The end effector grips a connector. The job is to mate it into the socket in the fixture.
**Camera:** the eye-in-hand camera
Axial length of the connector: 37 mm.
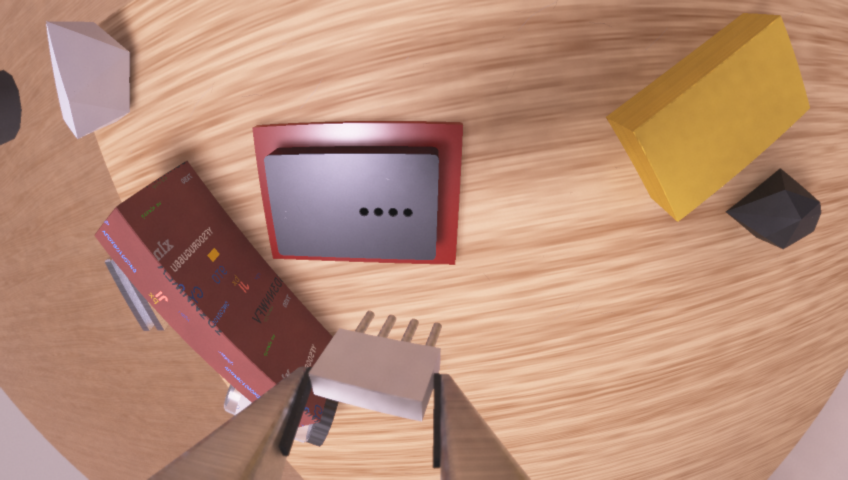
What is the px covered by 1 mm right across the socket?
1.8

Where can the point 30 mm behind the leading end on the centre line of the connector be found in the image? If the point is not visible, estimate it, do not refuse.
(371, 382)

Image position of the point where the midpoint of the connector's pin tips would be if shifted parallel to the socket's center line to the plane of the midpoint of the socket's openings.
(415, 211)

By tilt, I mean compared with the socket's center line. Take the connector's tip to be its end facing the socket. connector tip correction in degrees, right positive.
-13

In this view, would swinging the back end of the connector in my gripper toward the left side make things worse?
Yes

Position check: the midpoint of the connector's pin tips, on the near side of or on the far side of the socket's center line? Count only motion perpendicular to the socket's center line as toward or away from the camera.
Near side

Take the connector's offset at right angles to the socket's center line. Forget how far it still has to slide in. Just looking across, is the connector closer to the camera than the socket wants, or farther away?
closer

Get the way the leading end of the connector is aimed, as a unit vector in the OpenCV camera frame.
[0.26, -0.44, 0.86]

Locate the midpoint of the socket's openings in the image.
(385, 212)

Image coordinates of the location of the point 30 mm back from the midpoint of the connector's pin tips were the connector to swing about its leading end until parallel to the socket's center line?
(396, 387)

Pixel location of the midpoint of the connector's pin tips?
(403, 320)
